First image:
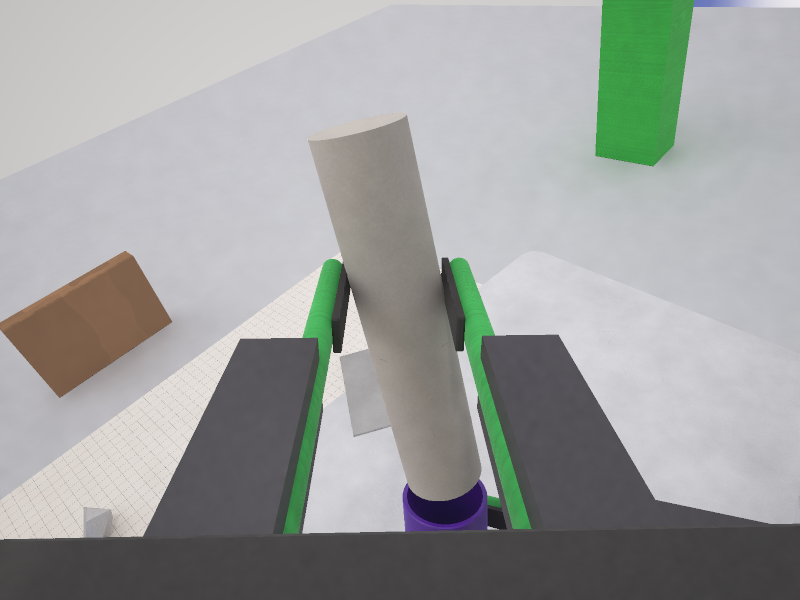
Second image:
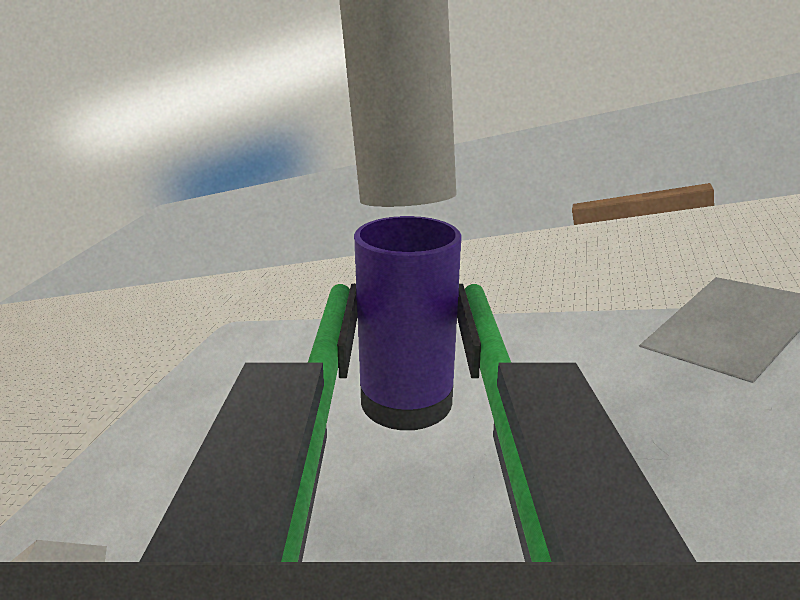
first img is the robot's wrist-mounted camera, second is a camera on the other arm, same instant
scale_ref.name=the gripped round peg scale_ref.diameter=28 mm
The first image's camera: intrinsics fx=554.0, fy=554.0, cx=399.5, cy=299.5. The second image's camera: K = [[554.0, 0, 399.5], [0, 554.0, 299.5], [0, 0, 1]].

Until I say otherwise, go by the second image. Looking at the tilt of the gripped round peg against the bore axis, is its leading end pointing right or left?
right

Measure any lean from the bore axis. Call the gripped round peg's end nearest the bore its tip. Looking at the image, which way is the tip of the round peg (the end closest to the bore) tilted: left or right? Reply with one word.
right

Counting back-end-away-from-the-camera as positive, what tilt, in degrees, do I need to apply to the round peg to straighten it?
-8 degrees

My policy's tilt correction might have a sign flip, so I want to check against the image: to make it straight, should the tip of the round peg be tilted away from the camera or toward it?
The tip should be tilted away from the camera.

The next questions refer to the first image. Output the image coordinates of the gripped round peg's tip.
[443, 471]

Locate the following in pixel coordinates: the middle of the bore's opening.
[444, 494]

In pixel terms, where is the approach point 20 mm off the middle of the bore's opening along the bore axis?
[443, 452]

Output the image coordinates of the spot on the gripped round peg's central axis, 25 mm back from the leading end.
[430, 418]

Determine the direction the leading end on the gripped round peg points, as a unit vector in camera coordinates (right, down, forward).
[0.22, 0.88, 0.42]

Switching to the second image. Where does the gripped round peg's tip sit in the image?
[408, 197]

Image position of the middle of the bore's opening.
[407, 233]

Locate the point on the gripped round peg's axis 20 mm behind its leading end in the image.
[402, 125]

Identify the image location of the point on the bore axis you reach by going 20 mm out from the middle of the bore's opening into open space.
[408, 166]

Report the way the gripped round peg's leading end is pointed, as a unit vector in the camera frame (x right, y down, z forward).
[0.08, 0.94, 0.34]

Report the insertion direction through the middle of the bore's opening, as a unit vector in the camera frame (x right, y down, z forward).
[0.00, 0.89, 0.46]

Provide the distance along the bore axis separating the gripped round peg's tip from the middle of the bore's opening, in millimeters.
11.1

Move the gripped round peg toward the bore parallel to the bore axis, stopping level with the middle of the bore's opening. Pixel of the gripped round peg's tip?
[407, 233]

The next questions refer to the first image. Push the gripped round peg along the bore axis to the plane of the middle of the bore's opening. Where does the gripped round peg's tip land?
[444, 494]

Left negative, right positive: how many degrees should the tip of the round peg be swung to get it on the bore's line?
-9°

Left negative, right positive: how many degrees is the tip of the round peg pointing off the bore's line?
9°
